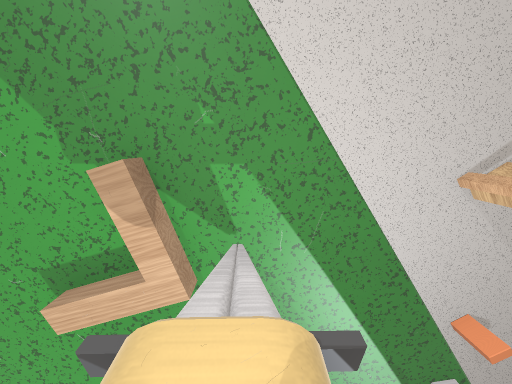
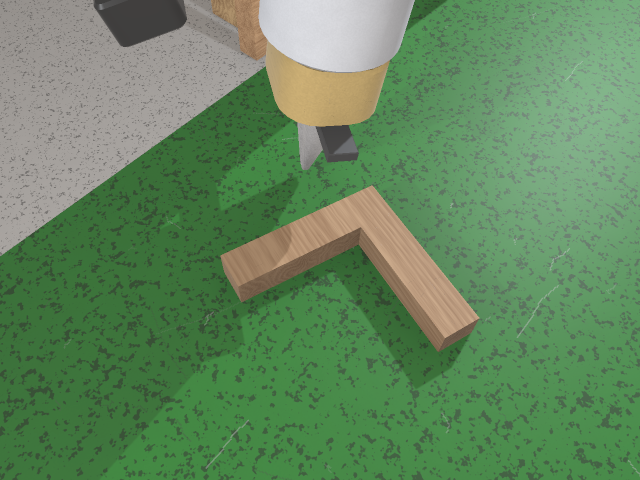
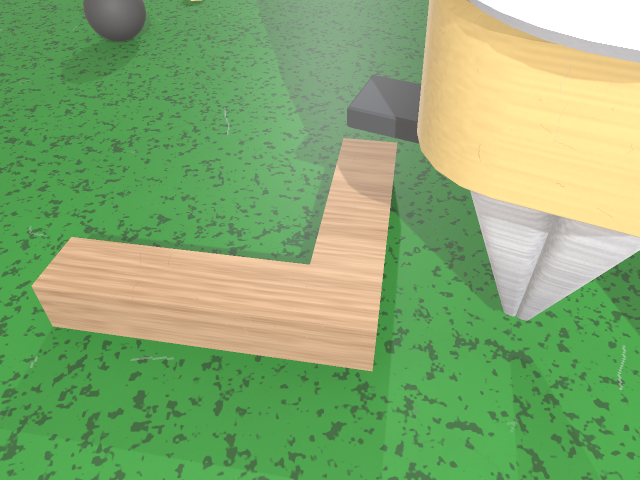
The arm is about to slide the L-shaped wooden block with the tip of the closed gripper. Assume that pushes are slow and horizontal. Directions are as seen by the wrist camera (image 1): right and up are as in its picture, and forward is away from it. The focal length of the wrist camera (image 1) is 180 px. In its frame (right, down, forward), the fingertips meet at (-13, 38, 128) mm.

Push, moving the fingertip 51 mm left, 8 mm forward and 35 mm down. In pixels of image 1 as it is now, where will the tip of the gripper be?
(171, 289)

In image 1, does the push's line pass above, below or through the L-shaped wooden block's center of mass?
Below it

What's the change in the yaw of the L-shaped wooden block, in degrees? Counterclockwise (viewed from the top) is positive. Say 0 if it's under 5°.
-19
